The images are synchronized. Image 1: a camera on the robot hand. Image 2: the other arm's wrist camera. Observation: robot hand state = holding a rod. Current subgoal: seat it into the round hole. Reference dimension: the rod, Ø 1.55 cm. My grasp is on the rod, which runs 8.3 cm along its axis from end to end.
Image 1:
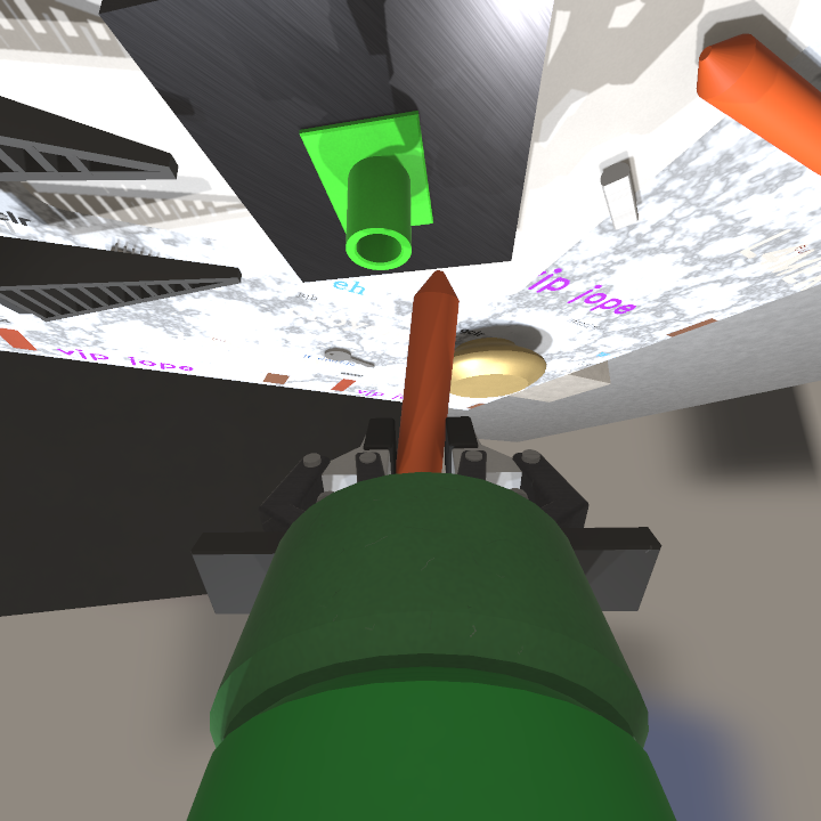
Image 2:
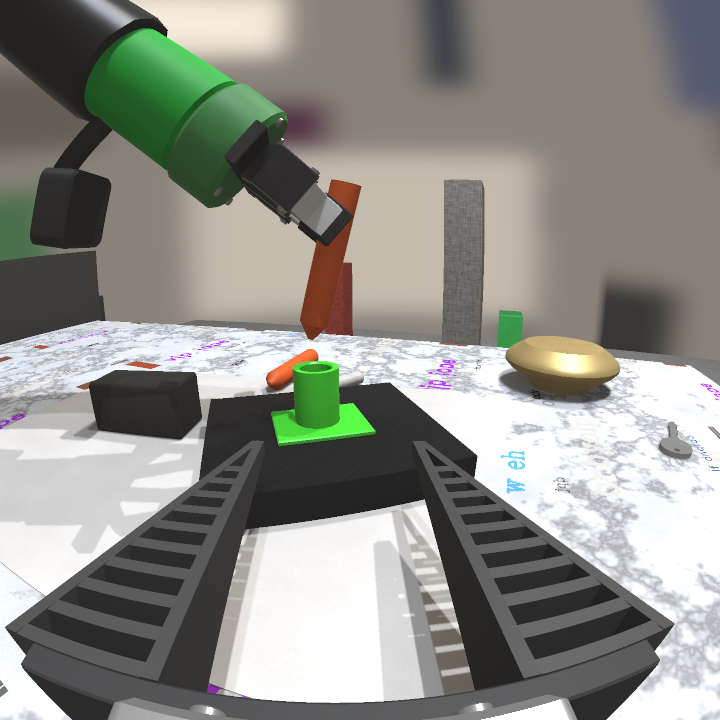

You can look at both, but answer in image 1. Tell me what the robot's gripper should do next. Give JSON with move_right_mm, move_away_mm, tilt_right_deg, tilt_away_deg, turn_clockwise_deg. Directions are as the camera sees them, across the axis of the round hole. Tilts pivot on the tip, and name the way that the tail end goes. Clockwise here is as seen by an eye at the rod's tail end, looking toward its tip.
{"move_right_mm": -20.5, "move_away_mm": 1.4, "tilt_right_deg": 7, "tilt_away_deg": -13, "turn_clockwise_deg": 0}
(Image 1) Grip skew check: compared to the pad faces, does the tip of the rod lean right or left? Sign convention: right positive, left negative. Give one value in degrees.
7
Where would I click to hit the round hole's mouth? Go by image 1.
(378,250)
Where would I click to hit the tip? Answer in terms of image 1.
(439,272)
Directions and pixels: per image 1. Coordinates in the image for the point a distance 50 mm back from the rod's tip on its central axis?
(423,419)
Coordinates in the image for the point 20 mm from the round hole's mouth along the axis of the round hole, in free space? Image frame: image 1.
(378,302)
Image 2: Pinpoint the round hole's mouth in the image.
(315,366)
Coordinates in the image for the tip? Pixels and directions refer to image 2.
(310,338)
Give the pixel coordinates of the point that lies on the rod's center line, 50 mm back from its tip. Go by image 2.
(331,246)
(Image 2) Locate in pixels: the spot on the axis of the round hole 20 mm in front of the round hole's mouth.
(314,326)
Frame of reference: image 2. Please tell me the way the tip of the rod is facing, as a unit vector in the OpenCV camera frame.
[-0.23, 0.91, 0.33]
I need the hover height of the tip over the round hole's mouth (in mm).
9.8 mm
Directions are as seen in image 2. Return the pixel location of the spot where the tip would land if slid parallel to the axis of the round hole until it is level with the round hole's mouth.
(311,356)
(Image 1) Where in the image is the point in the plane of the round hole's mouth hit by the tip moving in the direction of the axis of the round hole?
(438,247)
